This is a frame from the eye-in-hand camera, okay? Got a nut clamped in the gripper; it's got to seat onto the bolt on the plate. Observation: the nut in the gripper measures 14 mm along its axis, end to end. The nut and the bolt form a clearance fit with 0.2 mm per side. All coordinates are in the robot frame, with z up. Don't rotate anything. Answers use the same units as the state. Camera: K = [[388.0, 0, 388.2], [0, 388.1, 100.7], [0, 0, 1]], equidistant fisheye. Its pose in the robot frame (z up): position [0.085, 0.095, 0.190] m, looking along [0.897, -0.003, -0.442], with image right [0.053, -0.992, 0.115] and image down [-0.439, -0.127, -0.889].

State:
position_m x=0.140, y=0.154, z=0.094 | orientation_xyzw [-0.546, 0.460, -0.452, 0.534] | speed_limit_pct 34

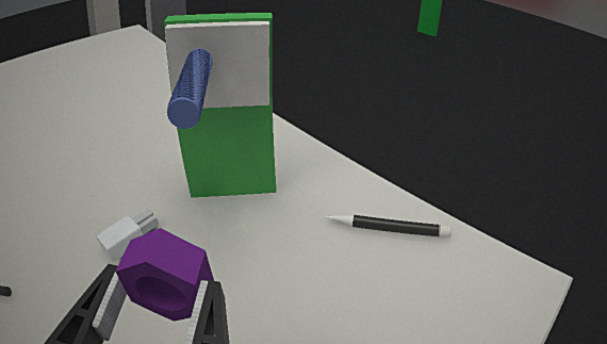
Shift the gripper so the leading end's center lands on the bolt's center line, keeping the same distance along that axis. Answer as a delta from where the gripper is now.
x=-0.001, y=0.001, z=0.014

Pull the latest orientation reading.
[-0.546, 0.460, -0.452, 0.534]

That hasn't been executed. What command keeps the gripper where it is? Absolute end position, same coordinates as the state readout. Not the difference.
x=0.140, y=0.154, z=0.094
